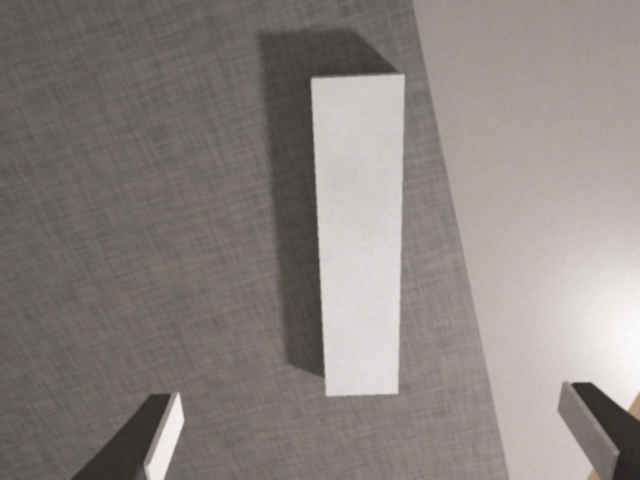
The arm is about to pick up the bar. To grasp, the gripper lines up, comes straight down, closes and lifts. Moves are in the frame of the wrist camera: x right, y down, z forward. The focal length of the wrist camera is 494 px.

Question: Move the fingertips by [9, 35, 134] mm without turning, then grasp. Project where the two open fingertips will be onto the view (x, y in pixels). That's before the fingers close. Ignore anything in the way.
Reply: [269, 386] and [454, 381]

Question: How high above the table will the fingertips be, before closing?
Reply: 3 mm

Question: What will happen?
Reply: It's held firmly, and lifts cleanly.

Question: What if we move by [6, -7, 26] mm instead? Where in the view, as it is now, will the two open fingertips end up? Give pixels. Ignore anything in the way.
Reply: [224, 354] and [537, 345]

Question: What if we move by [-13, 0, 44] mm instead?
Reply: [179, 363] and [460, 355]

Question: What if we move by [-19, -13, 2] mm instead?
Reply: [109, 353] and [481, 342]

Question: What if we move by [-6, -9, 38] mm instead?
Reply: [196, 340] and [487, 332]

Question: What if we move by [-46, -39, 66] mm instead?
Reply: [113, 252] and [360, 244]

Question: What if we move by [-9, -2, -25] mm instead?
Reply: [105, 435] and [573, 422]

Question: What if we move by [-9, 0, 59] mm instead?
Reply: [202, 353] and [460, 346]
